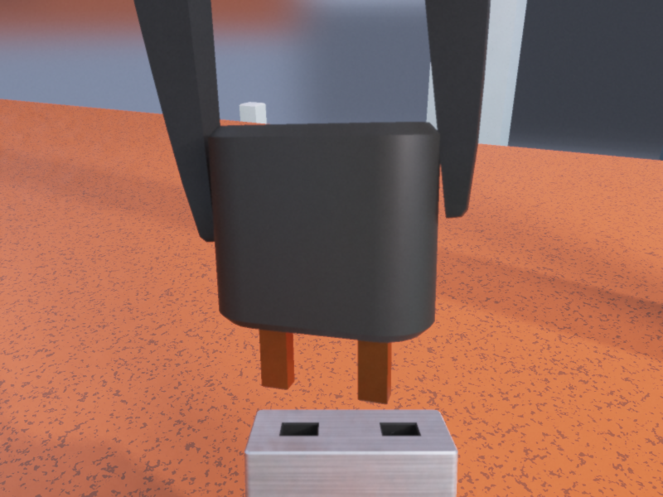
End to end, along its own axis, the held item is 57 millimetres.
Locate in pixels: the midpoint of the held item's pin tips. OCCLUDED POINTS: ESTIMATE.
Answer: (324, 392)
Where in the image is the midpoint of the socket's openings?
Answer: (349, 428)
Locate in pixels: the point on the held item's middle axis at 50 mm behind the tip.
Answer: (320, 159)
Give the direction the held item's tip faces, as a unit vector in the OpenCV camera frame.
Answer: [0.01, 0.98, 0.22]
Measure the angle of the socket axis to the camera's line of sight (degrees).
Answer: 62°
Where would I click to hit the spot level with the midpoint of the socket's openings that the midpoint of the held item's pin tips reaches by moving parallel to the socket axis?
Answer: (325, 428)
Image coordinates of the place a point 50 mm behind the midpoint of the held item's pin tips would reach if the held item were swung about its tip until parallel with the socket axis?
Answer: (324, 159)
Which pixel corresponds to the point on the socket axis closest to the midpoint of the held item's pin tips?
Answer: (349, 392)
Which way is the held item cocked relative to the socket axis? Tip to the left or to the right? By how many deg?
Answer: right, 1°
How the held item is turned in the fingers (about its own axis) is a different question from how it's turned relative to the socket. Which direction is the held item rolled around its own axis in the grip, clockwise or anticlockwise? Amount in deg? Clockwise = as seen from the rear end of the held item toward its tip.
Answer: 0°
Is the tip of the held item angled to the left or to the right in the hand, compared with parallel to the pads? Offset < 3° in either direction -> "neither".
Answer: left
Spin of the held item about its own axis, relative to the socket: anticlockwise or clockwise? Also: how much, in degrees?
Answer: clockwise, 17°
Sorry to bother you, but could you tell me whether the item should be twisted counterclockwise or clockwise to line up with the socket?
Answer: Counterclockwise
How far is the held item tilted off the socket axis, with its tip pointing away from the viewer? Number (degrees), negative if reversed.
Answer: +4
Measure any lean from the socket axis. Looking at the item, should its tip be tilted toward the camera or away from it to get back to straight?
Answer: toward
